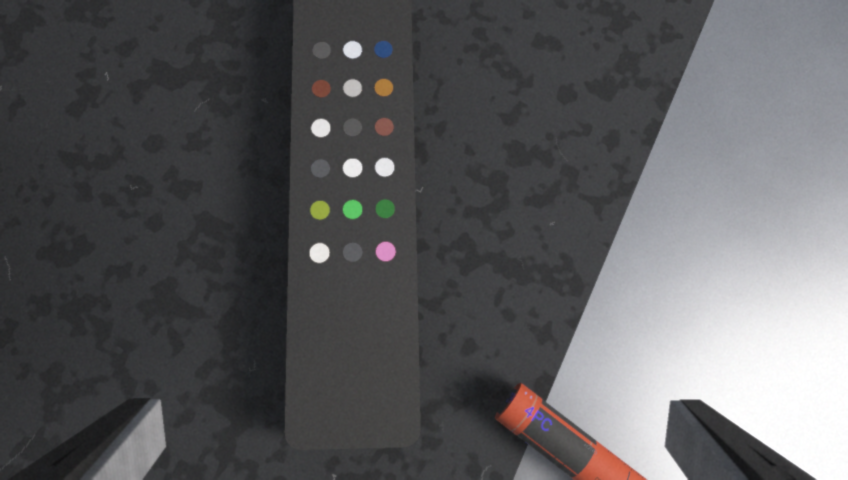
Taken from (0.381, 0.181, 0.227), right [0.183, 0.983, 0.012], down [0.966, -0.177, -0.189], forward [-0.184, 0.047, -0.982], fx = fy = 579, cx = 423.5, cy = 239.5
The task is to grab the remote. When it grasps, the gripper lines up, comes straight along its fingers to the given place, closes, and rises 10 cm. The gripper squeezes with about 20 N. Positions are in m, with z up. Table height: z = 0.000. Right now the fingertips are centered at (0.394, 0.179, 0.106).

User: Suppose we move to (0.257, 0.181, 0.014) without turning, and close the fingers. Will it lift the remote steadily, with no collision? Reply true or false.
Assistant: true

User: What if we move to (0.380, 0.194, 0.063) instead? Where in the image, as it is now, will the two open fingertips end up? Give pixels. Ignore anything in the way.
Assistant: (283, 341) and (641, 342)

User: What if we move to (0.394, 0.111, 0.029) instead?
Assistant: (57, 433) and (366, 433)

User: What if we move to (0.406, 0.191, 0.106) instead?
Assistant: (231, 472) and (739, 472)

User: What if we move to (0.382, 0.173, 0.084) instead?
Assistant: (176, 362) and (591, 362)
